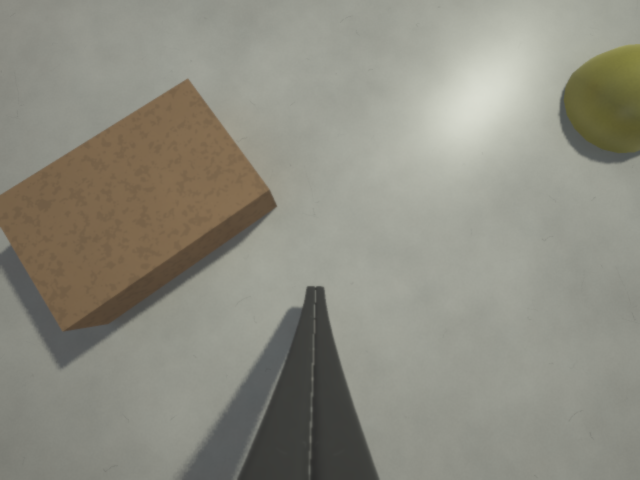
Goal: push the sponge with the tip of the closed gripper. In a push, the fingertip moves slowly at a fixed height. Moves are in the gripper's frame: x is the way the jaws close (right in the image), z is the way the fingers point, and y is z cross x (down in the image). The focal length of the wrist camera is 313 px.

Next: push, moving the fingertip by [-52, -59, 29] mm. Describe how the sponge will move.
It slides, and turns counterclockwise by about 25° (seen from above).

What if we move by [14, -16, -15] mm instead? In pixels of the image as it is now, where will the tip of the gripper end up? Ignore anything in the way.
[347, 273]

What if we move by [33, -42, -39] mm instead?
[414, 232]

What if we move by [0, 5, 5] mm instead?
[315, 293]
